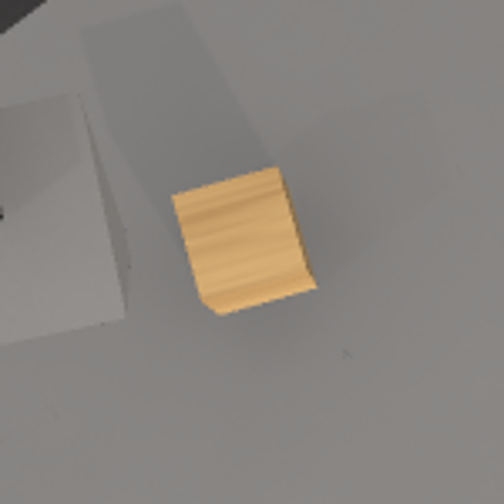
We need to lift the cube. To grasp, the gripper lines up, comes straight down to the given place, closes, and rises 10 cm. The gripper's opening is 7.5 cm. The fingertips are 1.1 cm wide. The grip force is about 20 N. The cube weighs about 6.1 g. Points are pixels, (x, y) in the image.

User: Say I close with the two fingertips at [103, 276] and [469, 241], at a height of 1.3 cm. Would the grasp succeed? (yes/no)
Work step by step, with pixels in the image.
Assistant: Way in: clear.
The fingers overlap it by 0.9 cm from their tips.
Width at the pads: 2.3 cm
Once gripped, the pads press on it head-on.
Weight: about 6.1 g
Center of mass: [247, 243], 0.5 cm horizontally from the middle of where it's gripped
The pads can hold that.
Answer: yes
